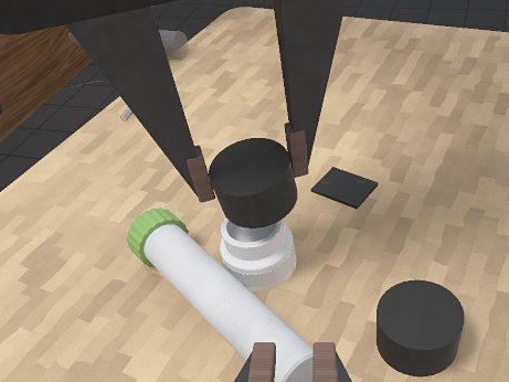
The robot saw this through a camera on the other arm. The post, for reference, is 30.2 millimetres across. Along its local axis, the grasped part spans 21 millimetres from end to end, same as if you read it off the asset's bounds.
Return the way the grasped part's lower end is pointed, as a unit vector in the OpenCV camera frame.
[0.16, 0.60, 0.79]

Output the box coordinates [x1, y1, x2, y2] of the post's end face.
[222, 203, 281, 245]

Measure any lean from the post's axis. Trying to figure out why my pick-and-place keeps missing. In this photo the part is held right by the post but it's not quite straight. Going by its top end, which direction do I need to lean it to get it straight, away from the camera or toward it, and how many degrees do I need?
Away from the camera, 5°

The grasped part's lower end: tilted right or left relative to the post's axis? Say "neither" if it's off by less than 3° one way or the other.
right

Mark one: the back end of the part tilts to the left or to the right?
left

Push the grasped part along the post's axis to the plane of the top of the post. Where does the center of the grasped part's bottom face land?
(264, 221)

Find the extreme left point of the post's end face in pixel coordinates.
(222, 230)

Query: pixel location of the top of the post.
(251, 223)

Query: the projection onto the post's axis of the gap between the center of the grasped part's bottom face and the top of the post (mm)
14.1 mm

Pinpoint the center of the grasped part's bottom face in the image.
(259, 199)

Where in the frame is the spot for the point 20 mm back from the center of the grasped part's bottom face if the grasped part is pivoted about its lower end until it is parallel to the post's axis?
(252, 164)

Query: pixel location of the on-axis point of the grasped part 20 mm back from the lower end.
(249, 167)
